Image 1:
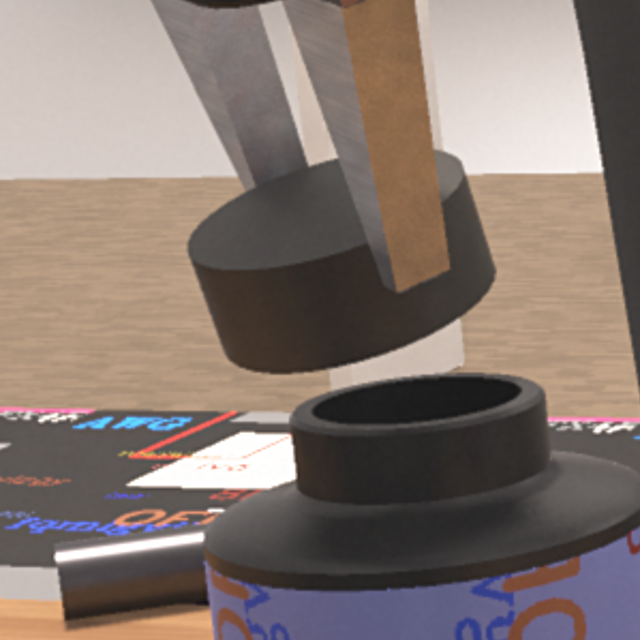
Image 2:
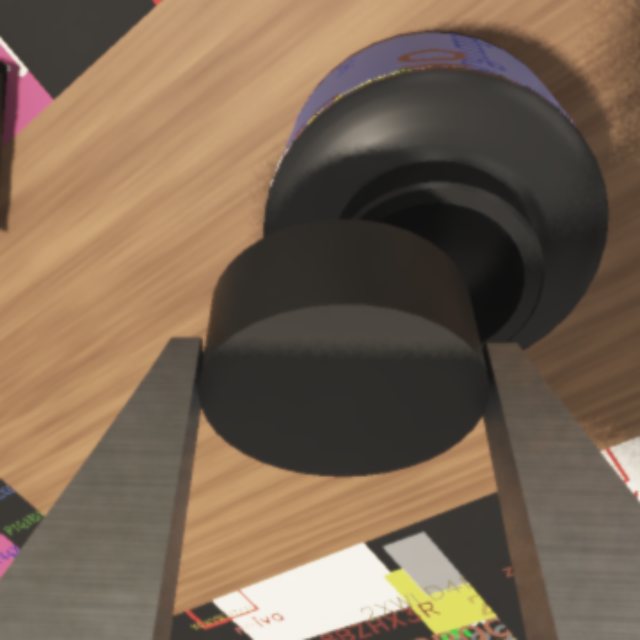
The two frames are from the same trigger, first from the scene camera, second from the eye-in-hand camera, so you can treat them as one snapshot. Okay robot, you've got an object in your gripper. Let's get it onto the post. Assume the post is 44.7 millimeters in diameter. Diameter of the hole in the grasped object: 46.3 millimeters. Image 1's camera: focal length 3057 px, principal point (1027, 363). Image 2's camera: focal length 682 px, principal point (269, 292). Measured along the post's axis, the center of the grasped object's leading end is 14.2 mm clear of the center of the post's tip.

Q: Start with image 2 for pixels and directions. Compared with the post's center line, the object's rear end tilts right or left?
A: right
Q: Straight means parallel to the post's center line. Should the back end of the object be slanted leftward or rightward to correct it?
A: It should be slanted leftward.
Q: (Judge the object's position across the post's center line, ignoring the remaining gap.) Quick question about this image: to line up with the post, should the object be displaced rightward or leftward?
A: It should be displaced rightward.
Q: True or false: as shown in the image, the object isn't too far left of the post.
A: False
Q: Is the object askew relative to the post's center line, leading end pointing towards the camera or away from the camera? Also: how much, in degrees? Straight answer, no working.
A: 15° towards
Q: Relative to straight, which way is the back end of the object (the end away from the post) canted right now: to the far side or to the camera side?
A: Far side
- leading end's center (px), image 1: (361, 308)
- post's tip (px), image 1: (417, 400)
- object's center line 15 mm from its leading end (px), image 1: (335, 233)
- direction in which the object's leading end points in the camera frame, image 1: [0.21, 0.88, 0.42]
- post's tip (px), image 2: (432, 284)
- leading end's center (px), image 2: (338, 318)
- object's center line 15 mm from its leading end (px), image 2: (340, 379)
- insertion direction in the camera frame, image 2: [0.15, -0.51, 0.85]
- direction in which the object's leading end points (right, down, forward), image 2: [0.05, -0.71, 0.70]
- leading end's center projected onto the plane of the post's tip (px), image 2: (342, 282)
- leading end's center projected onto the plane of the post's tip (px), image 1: (369, 385)
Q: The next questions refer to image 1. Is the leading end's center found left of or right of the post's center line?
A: left
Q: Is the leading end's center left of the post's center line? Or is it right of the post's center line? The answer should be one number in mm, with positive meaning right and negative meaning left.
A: -8.0
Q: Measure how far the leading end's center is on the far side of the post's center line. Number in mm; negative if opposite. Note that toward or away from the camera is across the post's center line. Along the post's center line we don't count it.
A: 16.9
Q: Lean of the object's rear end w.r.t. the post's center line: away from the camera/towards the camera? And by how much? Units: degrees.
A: 11° towards
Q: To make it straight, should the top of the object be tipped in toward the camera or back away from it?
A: It should be tipped 11 degrees back away from the camera.
